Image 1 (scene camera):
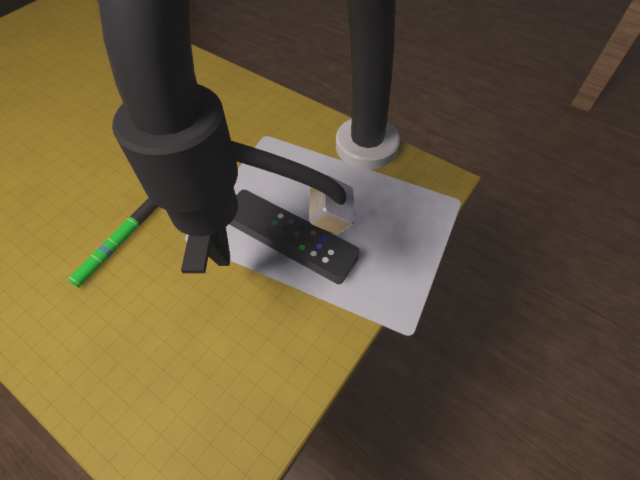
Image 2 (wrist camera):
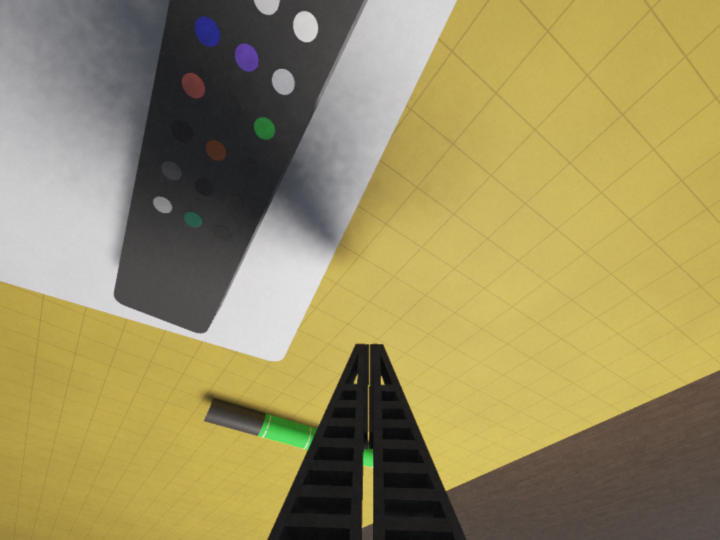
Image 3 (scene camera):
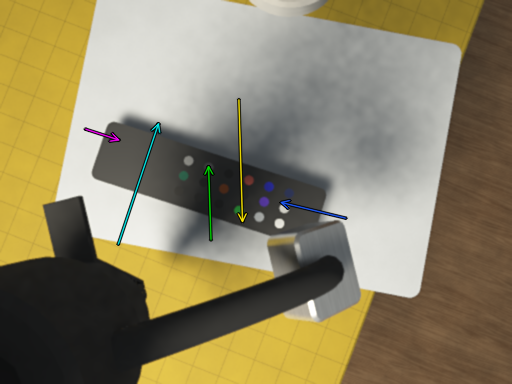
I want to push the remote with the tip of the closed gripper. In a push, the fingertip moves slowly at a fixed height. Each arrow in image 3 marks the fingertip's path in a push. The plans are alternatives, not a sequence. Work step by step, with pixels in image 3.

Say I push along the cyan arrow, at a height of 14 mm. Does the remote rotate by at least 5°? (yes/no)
Center of mass: (210, 184)
Path: (118, 244) to (158, 123)
Looking along the push, its line passes 52 mm left of the center of mass.
Pushing on the left turns it clockwise.
Answer: yes

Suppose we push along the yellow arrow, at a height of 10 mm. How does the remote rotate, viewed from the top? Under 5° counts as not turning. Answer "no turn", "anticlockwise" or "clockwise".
Center of mass: (210, 184)
Path: (238, 99) to (242, 221)
Looking along the push, its line passes 24 mm left of the center of mass.
Pushing on the left turns it clockwise.
Answer: clockwise
